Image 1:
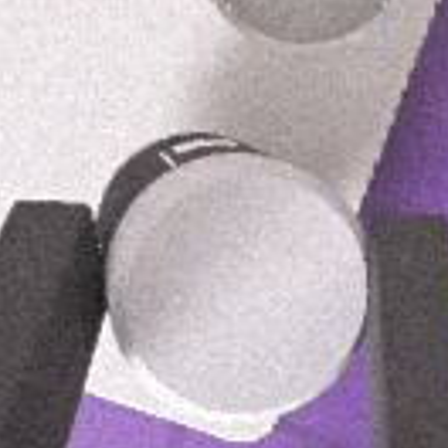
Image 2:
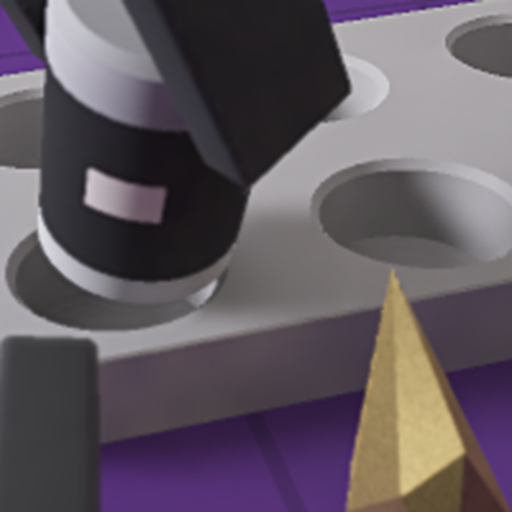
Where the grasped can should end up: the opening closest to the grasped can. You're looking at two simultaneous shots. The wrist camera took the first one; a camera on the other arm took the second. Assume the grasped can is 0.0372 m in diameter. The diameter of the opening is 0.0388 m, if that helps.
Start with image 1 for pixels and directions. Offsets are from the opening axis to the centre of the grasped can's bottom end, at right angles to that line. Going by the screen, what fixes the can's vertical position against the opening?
Bring it lower
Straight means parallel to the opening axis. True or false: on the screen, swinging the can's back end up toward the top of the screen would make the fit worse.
False
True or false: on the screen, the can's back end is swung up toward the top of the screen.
False
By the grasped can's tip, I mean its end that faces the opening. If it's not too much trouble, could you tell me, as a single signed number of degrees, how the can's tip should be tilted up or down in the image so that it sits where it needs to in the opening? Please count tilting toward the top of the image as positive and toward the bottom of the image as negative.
-2.1°
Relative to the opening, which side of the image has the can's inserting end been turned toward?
Left
